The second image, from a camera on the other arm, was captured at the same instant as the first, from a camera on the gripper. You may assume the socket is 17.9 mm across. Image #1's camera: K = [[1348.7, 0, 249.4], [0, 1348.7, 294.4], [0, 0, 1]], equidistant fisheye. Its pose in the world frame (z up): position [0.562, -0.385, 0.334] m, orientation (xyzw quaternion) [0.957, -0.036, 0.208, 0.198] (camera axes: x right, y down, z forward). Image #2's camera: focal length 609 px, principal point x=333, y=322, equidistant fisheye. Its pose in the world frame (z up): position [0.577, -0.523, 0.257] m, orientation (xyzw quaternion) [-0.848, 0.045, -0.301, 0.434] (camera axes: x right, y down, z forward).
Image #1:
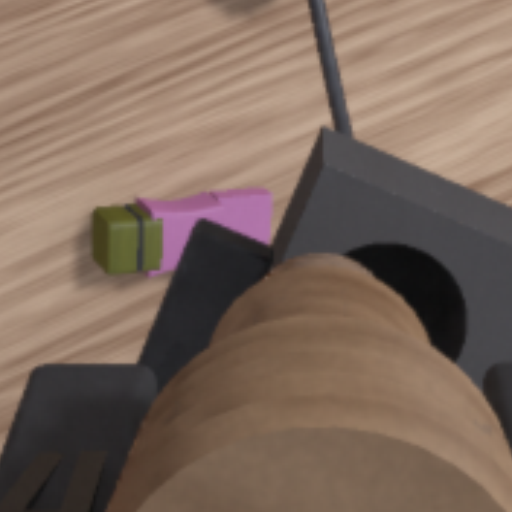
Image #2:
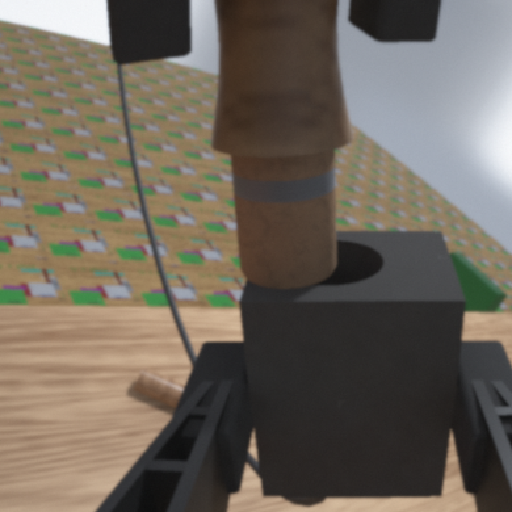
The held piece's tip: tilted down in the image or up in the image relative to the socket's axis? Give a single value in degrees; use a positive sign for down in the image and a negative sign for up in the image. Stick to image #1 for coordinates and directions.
0
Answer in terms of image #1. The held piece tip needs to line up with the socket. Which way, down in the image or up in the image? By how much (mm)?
down, 0.1 mm
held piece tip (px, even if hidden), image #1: x=319, y=322
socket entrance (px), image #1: x=385, y=323
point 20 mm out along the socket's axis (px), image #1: x=395, y=375
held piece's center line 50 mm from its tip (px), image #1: x=320, y=489
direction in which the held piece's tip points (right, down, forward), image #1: [0.05, -0.22, 0.97]
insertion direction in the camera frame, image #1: [0.05, -0.22, 0.97]
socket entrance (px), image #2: x=329, y=261
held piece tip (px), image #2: x=288, y=267
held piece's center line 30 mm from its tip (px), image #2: x=279, y=82
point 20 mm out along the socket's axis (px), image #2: x=327, y=144
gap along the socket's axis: 0.2 mm
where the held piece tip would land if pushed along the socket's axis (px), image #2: x=288, y=268
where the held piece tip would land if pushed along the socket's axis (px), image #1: x=319, y=322
